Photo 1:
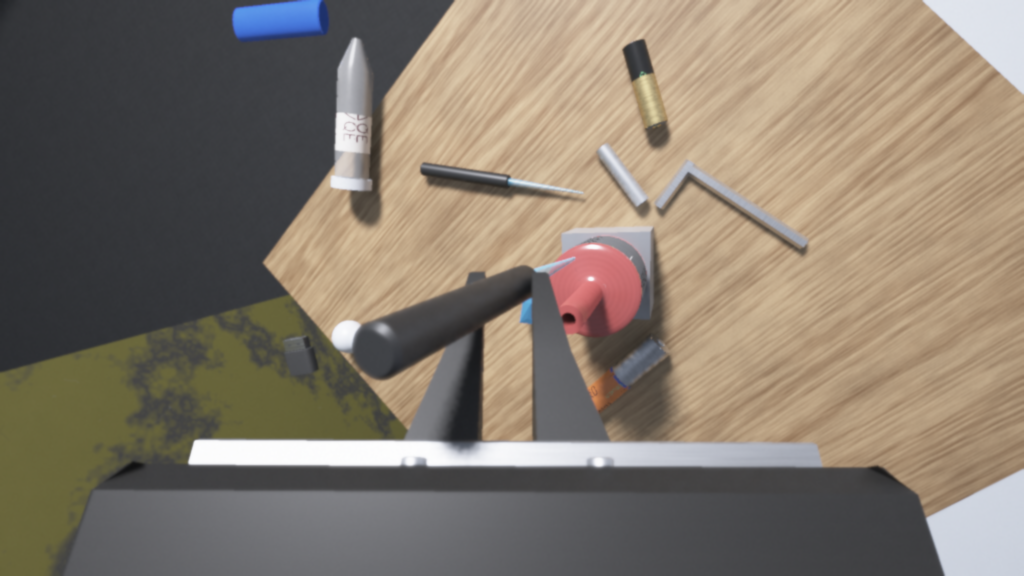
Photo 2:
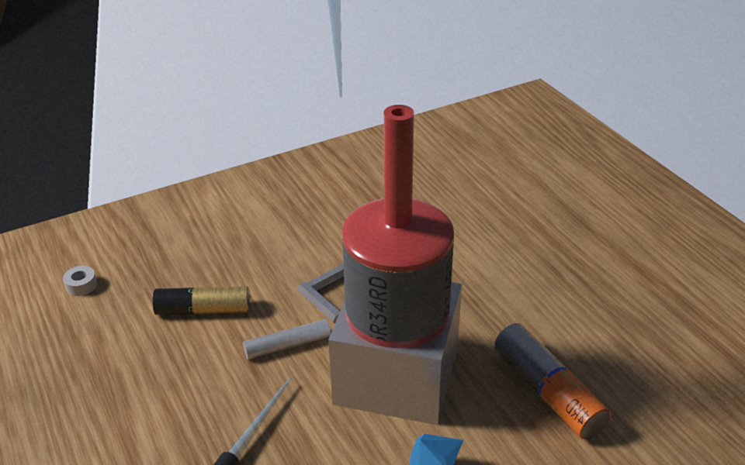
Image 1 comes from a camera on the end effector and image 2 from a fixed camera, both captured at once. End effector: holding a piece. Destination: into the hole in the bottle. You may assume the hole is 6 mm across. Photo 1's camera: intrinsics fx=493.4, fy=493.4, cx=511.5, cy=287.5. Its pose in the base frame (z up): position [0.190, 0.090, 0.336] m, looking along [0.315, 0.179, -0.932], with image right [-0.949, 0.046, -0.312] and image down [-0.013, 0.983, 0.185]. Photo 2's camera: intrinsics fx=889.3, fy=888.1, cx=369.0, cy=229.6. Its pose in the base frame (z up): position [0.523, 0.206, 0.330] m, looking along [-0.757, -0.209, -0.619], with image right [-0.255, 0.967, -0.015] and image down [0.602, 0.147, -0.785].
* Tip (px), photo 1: (574, 258)
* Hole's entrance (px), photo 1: (568, 319)
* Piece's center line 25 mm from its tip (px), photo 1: (554, 268)
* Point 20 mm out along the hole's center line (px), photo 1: (556, 333)
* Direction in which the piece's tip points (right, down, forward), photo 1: [0.38, -0.18, 0.91]
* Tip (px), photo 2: (340, 96)
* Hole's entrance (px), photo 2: (398, 112)
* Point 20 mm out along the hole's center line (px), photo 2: (399, 66)
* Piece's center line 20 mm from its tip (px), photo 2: (337, 52)
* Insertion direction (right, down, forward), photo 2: [0.01, 0.79, 0.62]
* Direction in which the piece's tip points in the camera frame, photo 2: [0.04, 0.74, 0.67]
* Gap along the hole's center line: 2 mm
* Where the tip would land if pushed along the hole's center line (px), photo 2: (341, 100)
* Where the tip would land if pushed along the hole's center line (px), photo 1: (575, 258)
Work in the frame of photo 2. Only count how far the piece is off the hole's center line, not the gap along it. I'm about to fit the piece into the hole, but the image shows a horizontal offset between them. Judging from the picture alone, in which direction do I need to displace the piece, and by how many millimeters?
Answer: Right, 23 mm.
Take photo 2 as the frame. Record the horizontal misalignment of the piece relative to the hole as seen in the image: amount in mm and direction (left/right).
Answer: 23 mm left
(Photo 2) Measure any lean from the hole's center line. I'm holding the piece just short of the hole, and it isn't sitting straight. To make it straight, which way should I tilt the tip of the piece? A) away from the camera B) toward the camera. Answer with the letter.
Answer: B
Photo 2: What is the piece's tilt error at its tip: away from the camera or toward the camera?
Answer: The tip is off by 4° away from the camera.
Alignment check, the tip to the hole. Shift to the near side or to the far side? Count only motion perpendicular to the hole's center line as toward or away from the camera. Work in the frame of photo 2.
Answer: Near side
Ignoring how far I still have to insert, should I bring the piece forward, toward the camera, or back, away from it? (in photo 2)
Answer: I should bring it forward.
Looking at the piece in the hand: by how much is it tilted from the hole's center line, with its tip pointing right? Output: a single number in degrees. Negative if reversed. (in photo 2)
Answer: 1
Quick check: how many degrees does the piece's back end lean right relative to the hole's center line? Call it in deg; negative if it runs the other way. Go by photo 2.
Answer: -1
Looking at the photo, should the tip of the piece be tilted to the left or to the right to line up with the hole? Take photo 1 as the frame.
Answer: To the left.
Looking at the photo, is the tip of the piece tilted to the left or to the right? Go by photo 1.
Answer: To the right.
